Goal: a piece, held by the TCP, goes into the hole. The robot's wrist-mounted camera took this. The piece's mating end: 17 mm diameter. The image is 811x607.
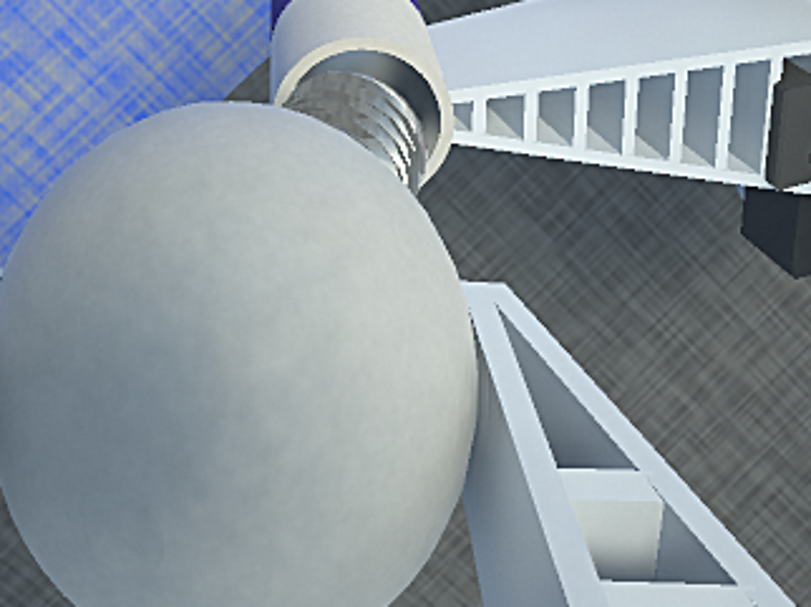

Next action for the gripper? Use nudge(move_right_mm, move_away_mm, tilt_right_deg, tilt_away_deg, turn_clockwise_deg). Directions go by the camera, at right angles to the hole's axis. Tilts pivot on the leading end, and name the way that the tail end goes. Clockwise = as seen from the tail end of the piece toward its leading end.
nudge(1.5, 0.4, 17, 8, 0)

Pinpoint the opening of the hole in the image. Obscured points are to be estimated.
x=362, y=122

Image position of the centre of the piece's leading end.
x=352, y=142

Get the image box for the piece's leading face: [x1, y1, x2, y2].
[285, 73, 423, 210]

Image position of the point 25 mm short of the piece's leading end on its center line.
x=283, y=261

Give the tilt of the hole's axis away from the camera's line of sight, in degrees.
29 deg

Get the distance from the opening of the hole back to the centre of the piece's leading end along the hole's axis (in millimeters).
5 mm

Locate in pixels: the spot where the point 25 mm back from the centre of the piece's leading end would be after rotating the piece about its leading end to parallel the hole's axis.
x=375, y=295

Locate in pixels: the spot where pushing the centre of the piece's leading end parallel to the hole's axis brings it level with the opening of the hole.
x=349, y=120
